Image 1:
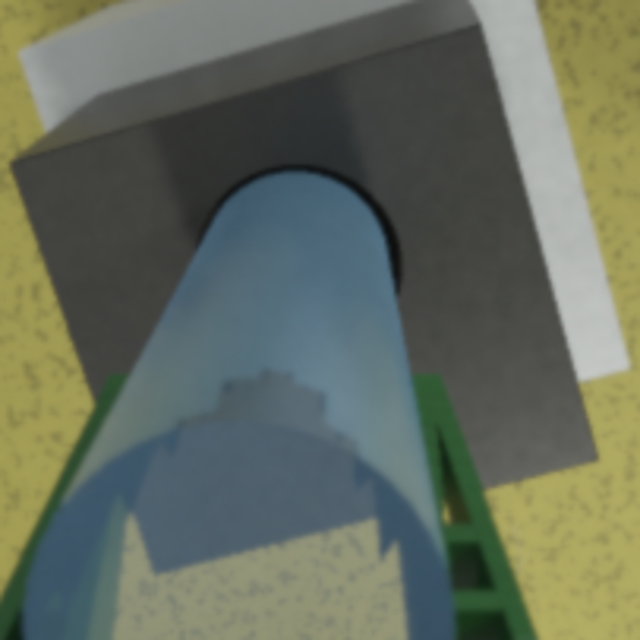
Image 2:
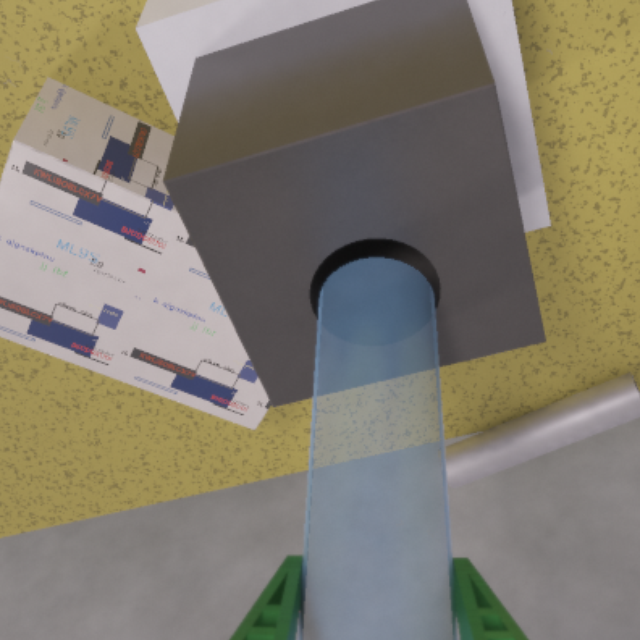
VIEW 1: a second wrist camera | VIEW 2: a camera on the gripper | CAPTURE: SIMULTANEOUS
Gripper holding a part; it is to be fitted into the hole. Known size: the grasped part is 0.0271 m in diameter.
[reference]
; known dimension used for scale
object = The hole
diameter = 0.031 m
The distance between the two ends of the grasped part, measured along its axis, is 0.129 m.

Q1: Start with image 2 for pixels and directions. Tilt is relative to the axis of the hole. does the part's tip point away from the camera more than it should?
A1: no
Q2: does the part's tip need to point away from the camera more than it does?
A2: yes
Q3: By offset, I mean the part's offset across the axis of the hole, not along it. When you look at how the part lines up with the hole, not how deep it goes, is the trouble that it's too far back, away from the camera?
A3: Yes
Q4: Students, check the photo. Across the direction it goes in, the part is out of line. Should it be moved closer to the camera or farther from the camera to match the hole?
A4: Closer
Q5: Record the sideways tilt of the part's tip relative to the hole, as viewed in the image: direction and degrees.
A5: Right, 3°
